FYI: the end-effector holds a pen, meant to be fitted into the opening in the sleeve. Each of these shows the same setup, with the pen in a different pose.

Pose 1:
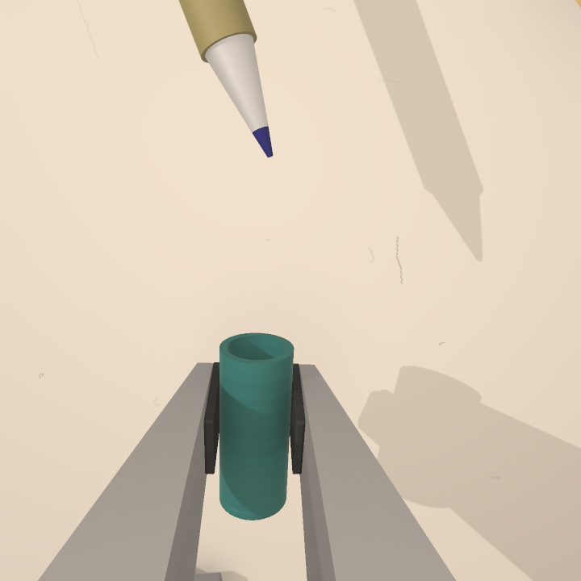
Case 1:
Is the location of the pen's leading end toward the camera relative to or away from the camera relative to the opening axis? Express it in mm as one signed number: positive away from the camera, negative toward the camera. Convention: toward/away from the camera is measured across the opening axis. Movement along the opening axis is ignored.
0.0
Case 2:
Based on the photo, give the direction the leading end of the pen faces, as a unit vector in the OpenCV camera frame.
[0.36, 0.93, 0.12]

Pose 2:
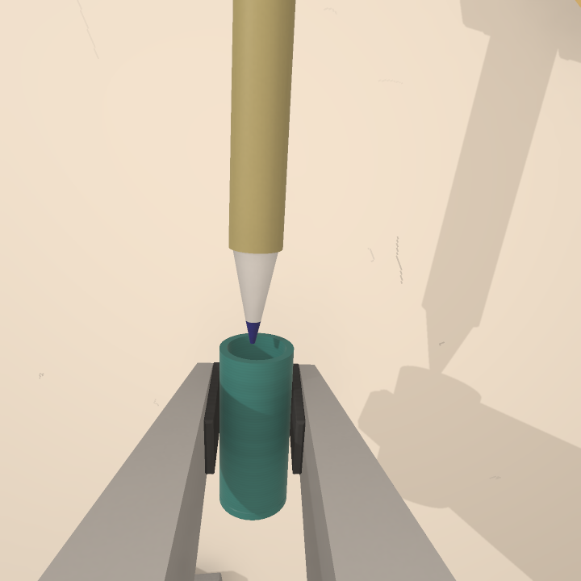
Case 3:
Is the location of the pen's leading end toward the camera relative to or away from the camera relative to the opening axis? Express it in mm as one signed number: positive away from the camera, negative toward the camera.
1.2
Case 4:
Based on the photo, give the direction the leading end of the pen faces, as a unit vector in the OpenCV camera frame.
[-0.05, 0.95, 0.30]

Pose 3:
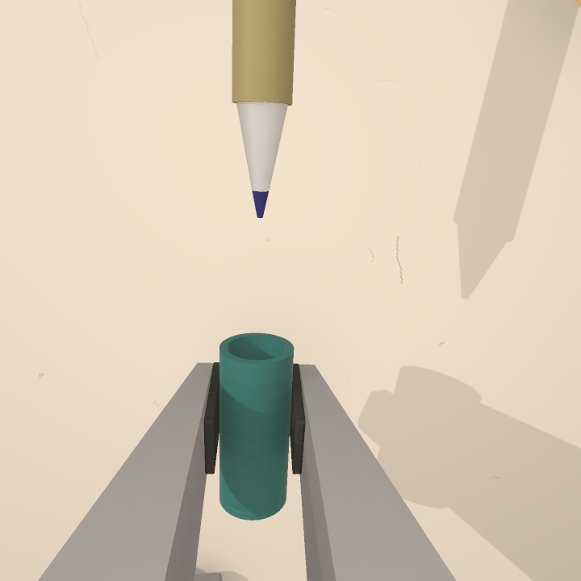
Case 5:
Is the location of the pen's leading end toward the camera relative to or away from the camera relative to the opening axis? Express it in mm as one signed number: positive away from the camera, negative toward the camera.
-0.1
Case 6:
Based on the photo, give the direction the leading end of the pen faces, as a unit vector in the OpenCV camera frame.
[-0.04, 0.95, 0.30]

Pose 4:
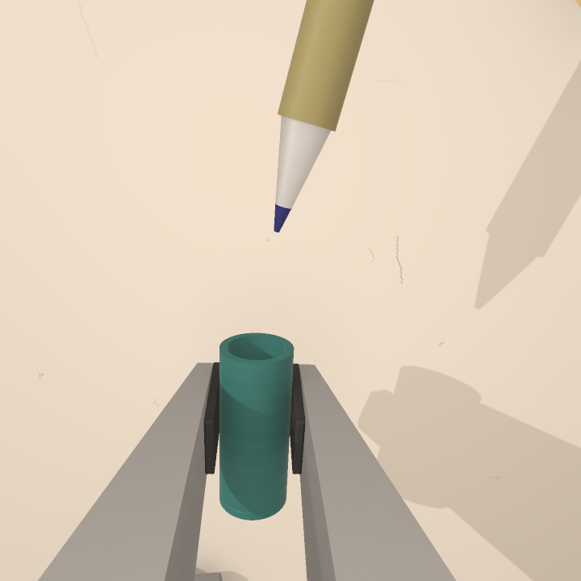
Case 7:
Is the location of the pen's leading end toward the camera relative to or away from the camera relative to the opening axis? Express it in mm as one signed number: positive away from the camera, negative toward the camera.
-1.0
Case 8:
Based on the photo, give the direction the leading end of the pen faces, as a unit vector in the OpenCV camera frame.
[-0.27, 0.91, 0.32]

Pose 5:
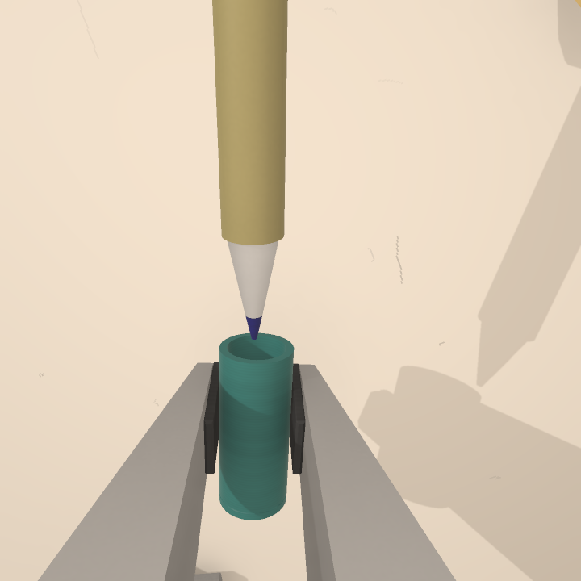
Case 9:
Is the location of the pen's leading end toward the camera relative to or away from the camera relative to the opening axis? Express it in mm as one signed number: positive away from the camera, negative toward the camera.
-8.2
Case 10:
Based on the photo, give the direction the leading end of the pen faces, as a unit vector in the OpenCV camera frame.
[-0.02, 0.91, 0.42]

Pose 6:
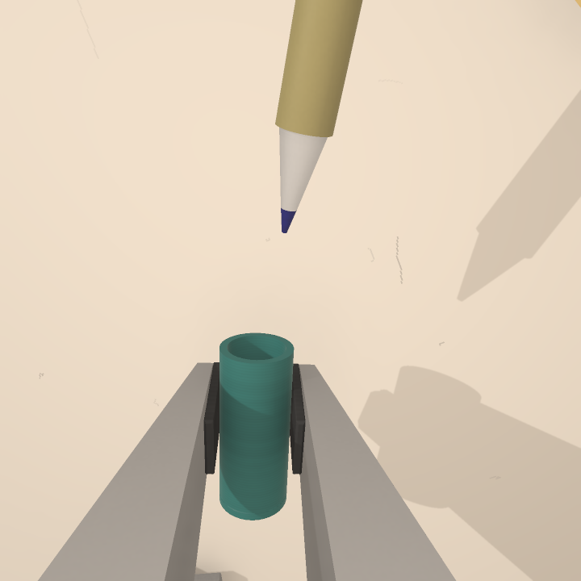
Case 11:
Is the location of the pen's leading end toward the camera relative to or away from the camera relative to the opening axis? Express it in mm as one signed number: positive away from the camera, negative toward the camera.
4.0
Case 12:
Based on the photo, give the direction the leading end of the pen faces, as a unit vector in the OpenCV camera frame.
[-0.18, 0.86, 0.47]

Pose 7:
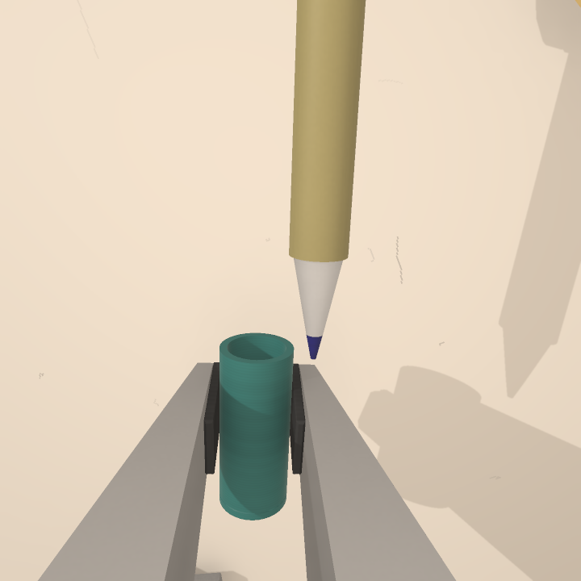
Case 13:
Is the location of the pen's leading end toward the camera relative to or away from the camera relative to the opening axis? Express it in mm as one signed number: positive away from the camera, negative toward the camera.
-7.3
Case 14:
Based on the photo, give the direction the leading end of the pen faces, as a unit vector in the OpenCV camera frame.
[-0.03, 0.96, 0.29]

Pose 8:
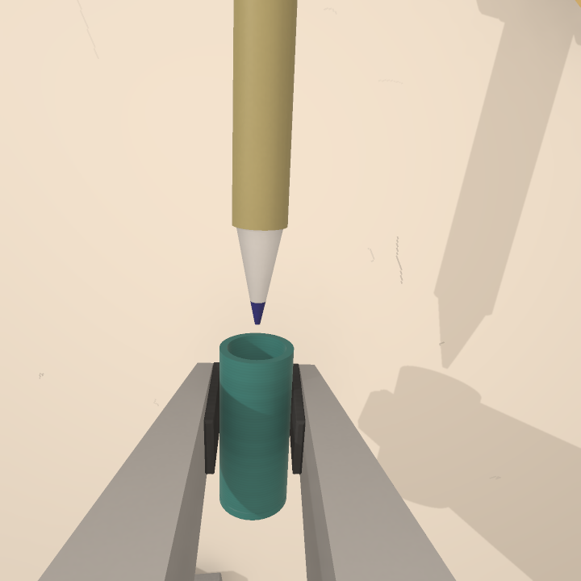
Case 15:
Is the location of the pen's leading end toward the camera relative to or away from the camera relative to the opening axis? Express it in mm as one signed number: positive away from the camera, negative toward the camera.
0.0
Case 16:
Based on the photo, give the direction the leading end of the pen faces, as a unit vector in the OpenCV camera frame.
[-0.04, 0.95, 0.31]
